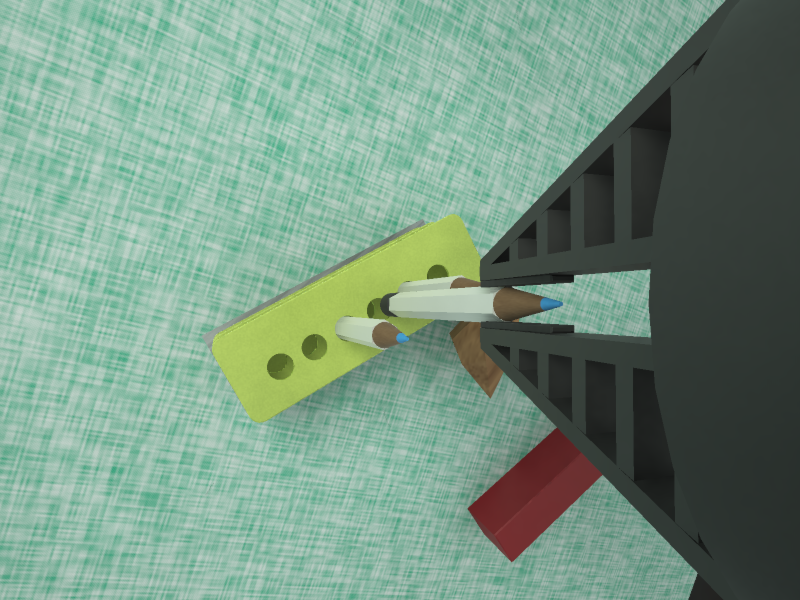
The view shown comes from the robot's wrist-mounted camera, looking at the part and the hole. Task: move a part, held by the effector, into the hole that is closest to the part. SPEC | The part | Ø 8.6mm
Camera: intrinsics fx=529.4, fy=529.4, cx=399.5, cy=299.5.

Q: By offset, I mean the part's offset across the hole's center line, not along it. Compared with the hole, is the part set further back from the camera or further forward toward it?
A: Further back
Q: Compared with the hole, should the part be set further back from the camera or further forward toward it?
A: Further forward
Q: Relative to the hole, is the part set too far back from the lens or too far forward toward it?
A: Too far back from the lens, 3.6 mm.
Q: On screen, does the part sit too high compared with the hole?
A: Yes
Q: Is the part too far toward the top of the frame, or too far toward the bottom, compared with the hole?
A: Too far toward the top
